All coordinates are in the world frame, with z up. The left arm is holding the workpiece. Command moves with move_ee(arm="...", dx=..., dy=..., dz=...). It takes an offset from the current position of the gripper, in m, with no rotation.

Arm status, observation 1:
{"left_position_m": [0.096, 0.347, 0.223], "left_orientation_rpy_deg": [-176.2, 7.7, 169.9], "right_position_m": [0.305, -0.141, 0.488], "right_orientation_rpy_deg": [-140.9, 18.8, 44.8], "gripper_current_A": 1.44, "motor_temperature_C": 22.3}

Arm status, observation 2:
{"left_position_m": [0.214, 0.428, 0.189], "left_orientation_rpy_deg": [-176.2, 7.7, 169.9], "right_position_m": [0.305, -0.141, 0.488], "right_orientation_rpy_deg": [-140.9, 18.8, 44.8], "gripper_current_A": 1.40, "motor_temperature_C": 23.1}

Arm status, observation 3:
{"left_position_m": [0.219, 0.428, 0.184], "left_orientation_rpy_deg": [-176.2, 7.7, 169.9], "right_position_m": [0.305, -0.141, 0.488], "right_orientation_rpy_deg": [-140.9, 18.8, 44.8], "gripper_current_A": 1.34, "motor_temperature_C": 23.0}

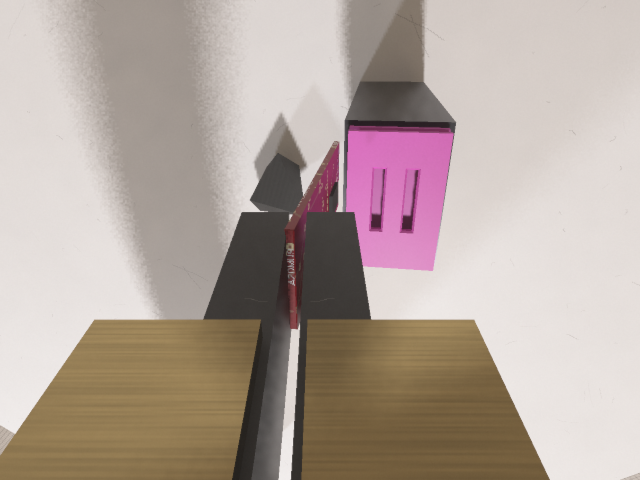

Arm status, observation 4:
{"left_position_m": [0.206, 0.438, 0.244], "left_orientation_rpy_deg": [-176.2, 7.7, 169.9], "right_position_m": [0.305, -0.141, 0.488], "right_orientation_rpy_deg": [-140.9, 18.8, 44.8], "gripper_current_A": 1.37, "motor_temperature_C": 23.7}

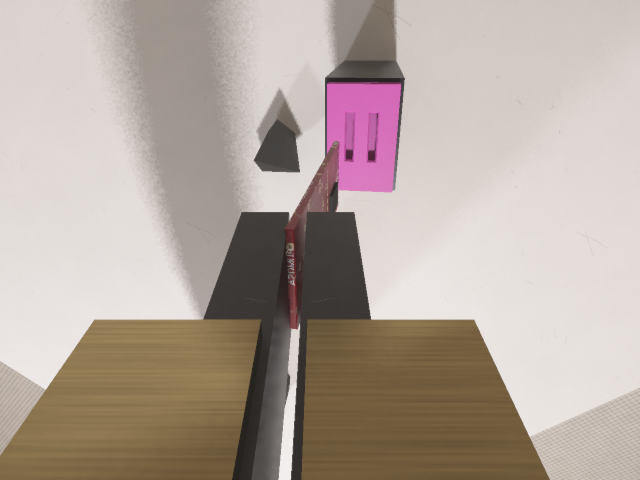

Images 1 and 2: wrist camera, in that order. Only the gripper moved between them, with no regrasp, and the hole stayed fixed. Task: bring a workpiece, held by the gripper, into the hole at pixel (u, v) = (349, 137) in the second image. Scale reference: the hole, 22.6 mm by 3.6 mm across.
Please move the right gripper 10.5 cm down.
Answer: move_ee(arm="right", dx=0.000, dy=0.000, dz=-0.105)
